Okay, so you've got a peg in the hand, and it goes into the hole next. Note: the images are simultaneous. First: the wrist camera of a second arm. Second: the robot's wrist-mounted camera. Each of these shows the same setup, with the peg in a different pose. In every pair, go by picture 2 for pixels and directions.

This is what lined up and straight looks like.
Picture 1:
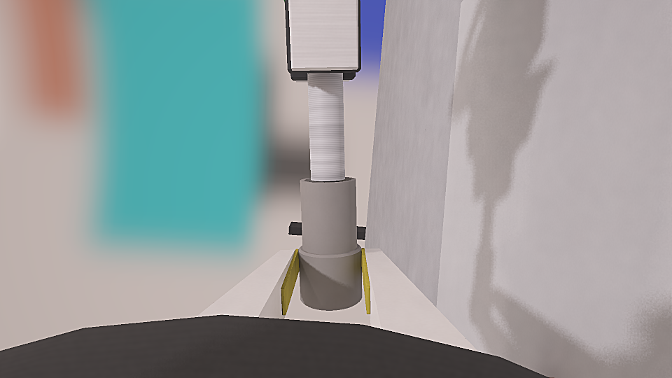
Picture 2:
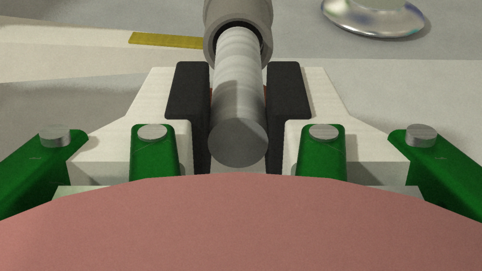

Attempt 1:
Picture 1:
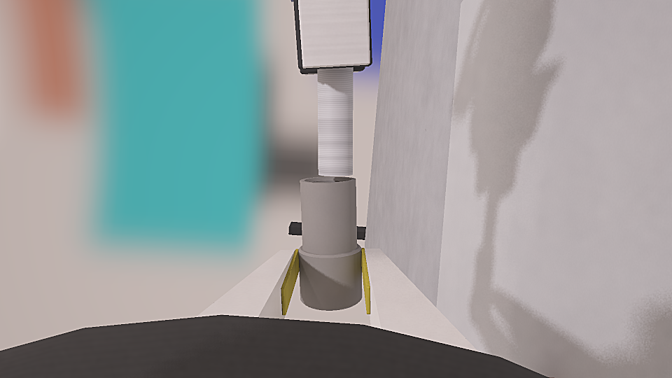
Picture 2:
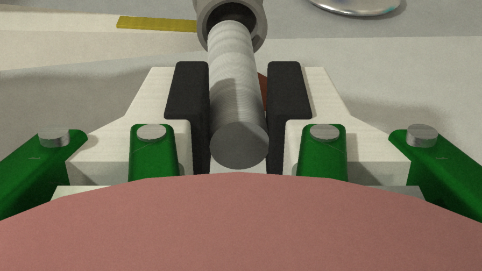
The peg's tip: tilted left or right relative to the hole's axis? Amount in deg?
Right, 0.5 degrees

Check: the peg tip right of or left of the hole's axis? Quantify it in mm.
Left, 1.2 mm

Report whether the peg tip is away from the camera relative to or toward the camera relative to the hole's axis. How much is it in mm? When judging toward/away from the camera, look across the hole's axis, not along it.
Away, 2.5 mm

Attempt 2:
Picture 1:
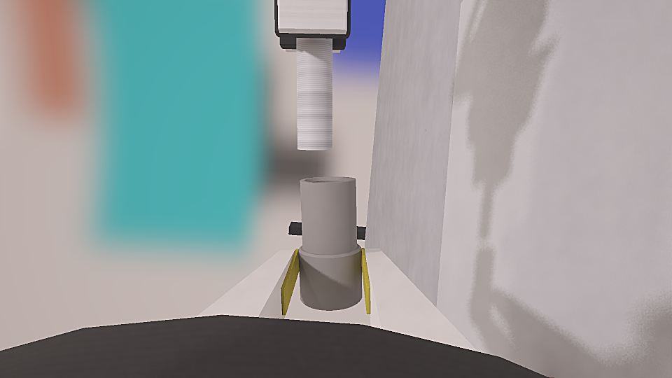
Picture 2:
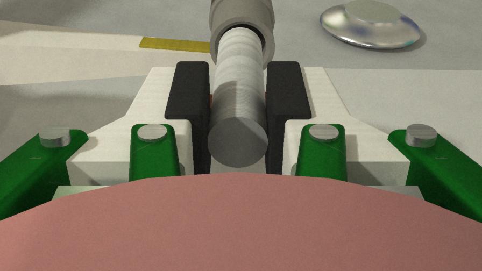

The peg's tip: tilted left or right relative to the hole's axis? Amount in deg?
Right, 0.9 degrees

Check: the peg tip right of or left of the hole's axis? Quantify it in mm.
Left, 0.6 mm

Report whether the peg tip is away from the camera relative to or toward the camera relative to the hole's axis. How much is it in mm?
Toward, 4.3 mm
